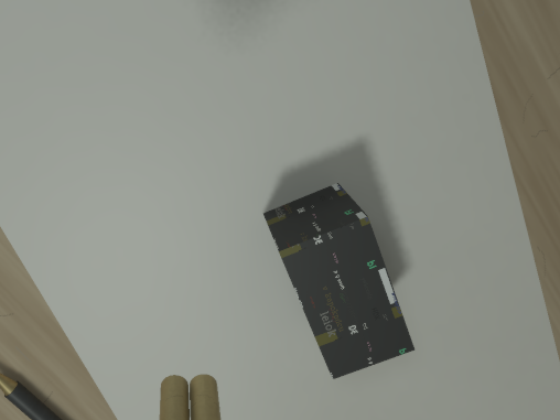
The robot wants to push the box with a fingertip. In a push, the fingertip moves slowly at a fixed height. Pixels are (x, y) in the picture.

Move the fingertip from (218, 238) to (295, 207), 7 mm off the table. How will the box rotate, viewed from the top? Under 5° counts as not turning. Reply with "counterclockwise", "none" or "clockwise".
clockwise
